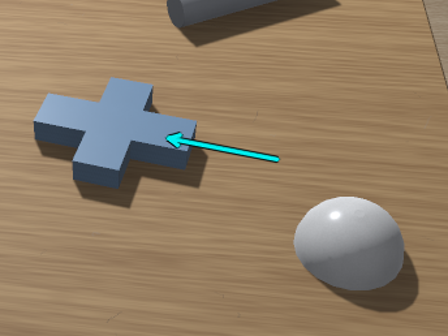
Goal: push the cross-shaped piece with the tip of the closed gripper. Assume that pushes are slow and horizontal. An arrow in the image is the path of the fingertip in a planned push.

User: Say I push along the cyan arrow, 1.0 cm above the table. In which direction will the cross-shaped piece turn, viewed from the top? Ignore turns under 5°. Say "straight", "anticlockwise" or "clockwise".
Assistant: straight
